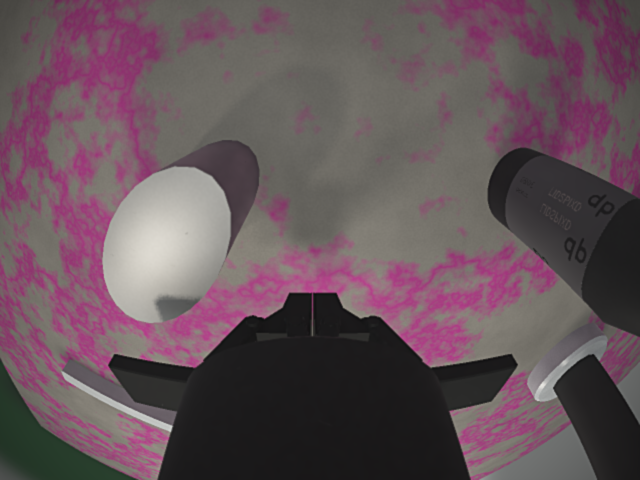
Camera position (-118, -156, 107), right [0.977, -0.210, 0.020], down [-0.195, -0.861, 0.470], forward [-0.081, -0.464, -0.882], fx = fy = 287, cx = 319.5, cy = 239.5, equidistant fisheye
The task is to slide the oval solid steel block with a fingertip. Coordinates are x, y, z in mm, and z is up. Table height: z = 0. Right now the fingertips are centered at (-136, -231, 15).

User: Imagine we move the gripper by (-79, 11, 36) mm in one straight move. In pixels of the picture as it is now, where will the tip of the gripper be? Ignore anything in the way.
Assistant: (115, 361)

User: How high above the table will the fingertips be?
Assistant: 51 mm

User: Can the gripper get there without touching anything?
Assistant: Yes.

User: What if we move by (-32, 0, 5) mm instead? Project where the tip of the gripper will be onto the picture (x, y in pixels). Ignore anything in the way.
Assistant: (239, 319)

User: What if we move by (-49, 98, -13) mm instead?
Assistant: (137, 98)

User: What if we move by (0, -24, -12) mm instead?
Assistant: (323, 321)

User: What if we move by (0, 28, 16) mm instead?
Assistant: (293, 268)

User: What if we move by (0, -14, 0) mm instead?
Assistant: (319, 324)
